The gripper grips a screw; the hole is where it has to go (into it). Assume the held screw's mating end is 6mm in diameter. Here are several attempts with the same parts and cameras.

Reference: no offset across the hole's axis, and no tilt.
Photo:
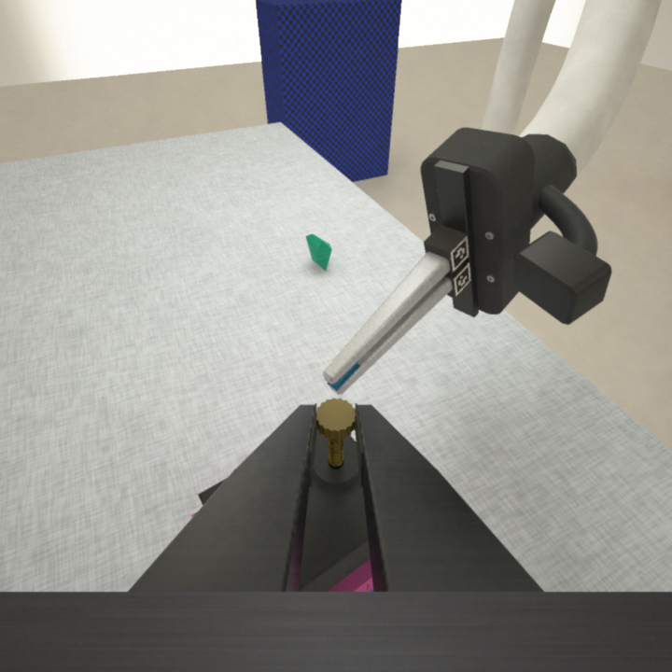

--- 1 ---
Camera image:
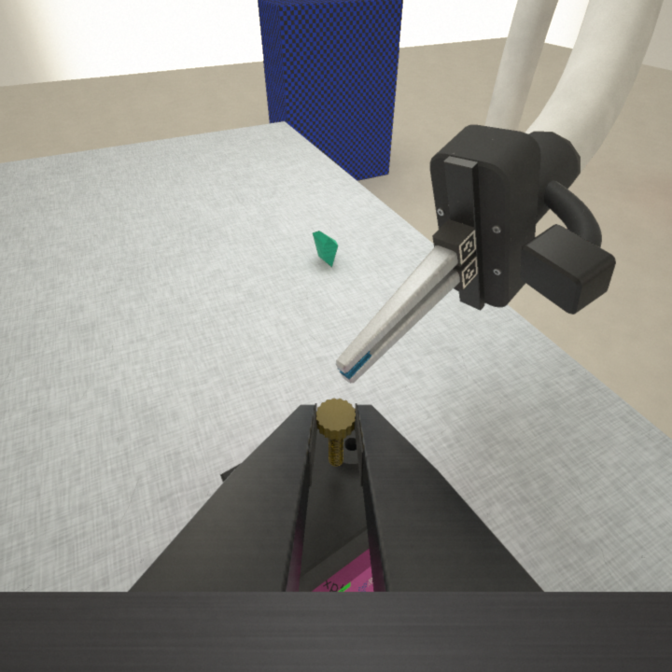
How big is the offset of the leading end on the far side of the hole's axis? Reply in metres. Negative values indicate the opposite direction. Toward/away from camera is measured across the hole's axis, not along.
-0.009
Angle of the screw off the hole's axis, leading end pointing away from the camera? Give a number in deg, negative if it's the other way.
0.0
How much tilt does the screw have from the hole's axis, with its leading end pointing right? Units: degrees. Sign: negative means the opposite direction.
0.0
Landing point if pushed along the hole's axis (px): (335, 463)

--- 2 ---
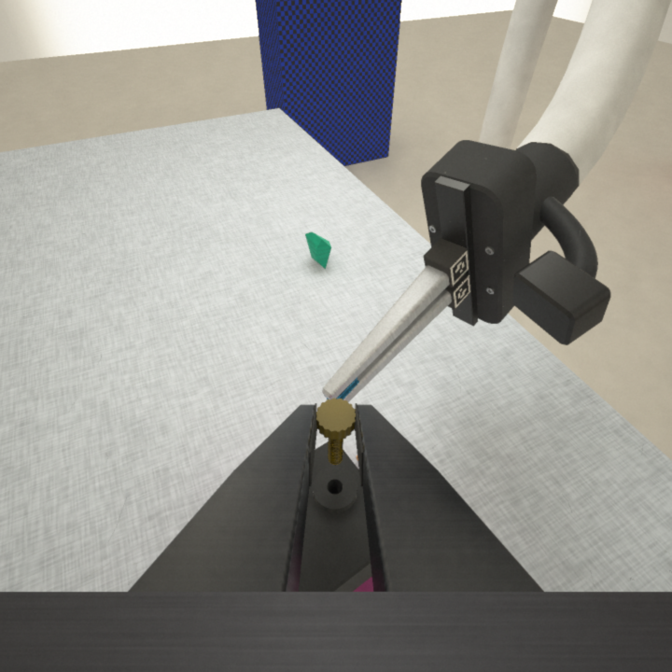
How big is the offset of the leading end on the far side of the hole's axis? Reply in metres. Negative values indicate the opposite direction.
0.006
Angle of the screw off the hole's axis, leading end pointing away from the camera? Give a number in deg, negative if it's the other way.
-1.1
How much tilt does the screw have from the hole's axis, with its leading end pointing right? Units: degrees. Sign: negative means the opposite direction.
-0.5
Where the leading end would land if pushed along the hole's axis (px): (335, 472)
